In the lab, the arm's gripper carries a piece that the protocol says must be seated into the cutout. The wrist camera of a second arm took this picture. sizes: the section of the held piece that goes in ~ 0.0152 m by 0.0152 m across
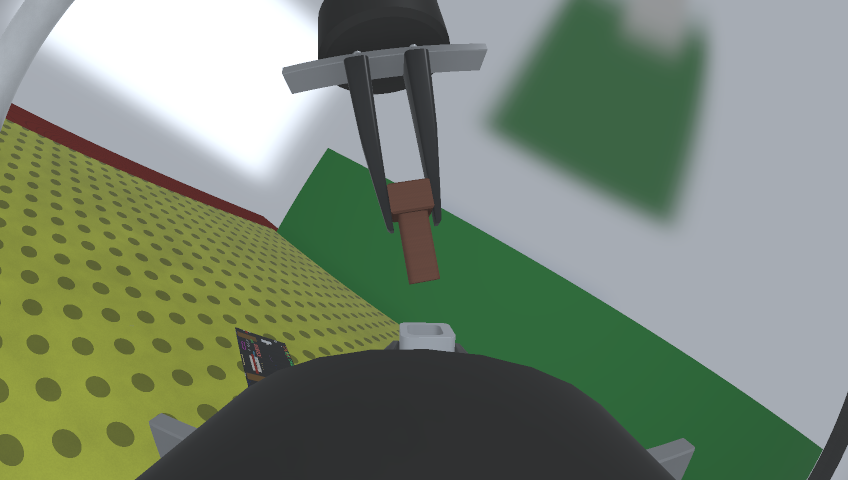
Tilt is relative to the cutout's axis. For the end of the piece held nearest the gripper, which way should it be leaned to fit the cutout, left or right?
right
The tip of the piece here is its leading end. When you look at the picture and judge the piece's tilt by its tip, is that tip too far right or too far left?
The tip is too far right.
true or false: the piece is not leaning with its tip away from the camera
true
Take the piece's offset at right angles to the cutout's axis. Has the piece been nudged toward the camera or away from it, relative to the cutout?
Away from it
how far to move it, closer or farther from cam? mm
closer, 7.0 mm
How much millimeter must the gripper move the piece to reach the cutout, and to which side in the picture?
1.3 mm to the right
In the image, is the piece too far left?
Yes
